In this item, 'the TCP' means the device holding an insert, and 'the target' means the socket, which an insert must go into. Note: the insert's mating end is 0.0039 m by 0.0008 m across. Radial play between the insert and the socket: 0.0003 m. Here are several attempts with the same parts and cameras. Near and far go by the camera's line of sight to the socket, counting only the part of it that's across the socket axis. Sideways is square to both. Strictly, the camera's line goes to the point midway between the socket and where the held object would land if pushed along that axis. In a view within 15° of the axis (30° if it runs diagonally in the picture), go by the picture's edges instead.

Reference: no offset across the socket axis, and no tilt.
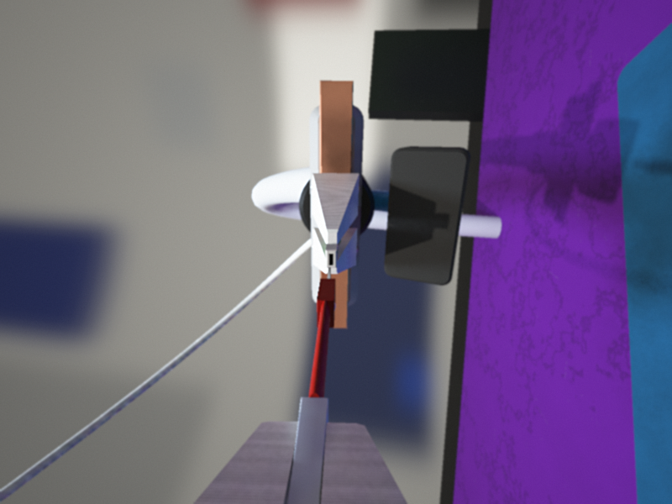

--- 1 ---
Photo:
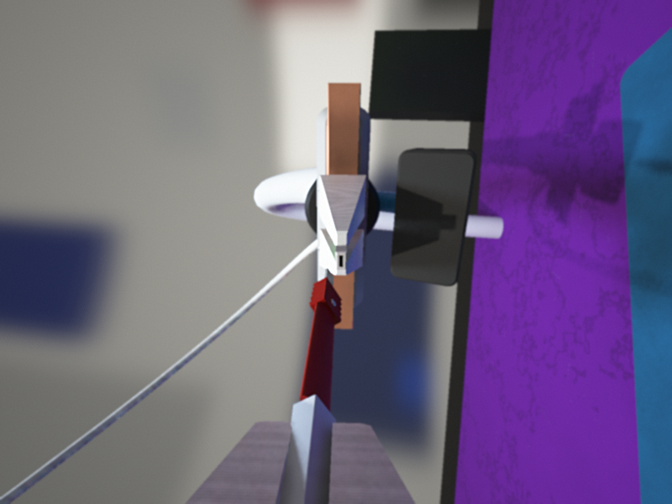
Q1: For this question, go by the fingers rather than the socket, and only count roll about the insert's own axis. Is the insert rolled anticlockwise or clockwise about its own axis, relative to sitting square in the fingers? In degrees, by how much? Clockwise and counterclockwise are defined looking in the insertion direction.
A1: 32 degrees anticlockwise

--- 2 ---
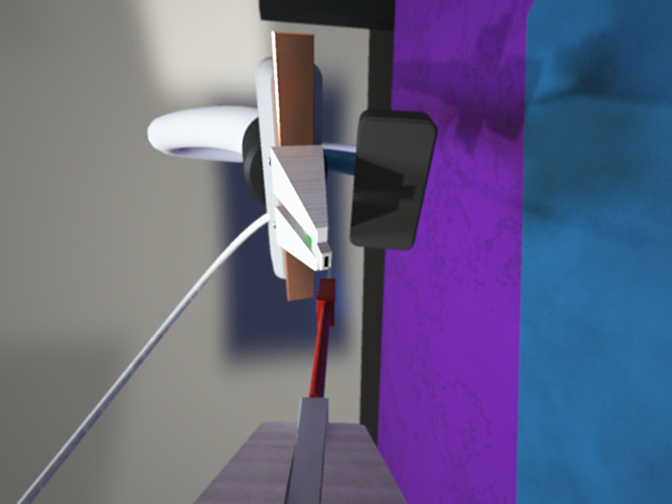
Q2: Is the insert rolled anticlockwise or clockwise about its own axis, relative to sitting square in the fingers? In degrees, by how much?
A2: 0 degrees

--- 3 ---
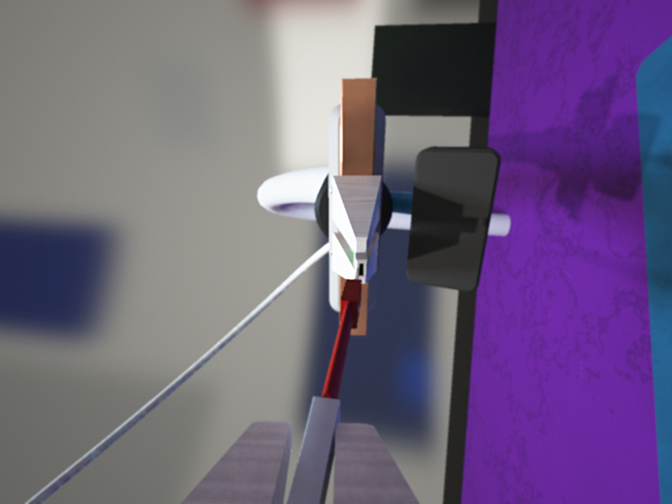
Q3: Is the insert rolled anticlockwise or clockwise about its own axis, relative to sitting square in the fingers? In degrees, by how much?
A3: 0 degrees

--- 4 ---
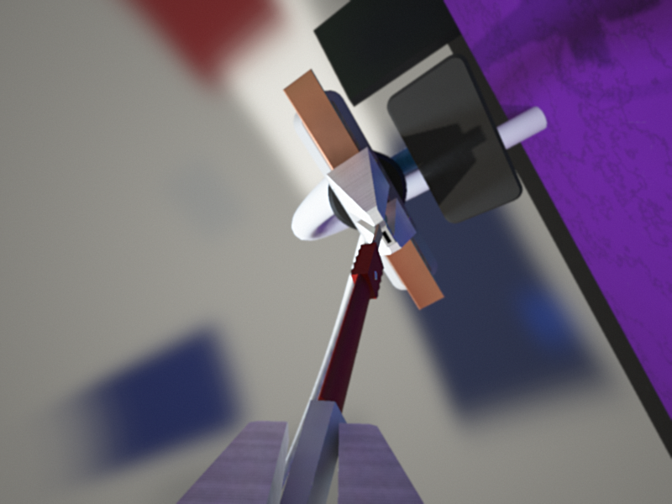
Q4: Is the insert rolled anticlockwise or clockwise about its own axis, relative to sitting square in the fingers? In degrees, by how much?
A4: 19 degrees anticlockwise

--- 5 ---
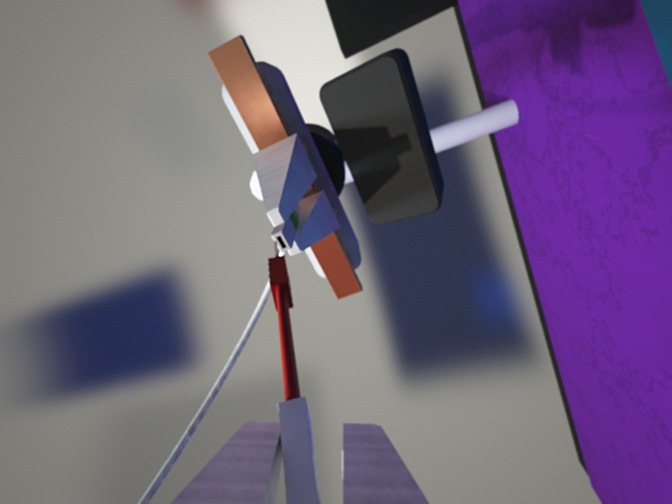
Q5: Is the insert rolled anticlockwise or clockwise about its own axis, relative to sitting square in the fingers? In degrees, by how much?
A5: 6 degrees anticlockwise

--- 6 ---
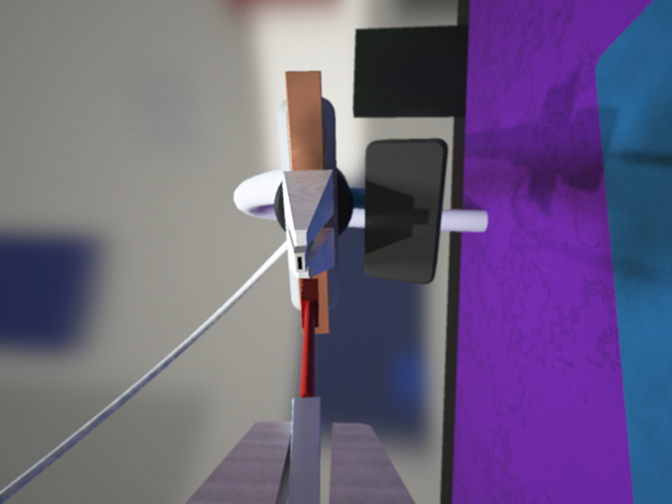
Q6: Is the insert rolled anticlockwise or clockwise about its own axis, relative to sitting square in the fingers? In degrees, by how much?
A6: 0 degrees

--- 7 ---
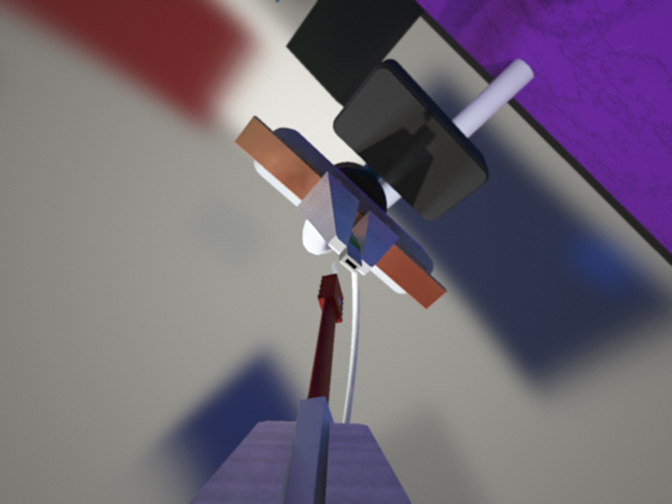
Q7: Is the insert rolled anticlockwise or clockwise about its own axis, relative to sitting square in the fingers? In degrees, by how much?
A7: 14 degrees anticlockwise
